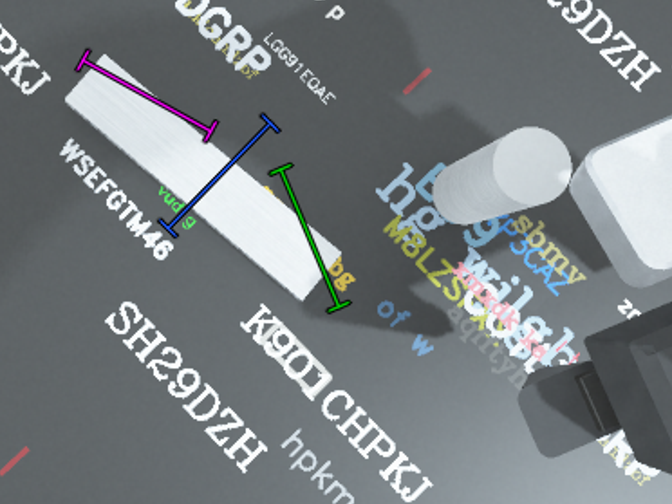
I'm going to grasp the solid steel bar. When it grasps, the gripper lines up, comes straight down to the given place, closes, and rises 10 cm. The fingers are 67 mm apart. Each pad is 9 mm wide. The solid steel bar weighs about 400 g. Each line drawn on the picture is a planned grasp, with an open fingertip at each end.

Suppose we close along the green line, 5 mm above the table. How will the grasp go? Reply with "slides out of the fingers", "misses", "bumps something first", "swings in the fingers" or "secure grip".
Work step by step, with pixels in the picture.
Open fingertips: [280, 169] and [338, 306]
Way in: clear.
The fingers overlap it by 9 mm from their tips.
They meet a corner or a slope.
That's too steep for friction to hold.
Answer: slides out of the fingers
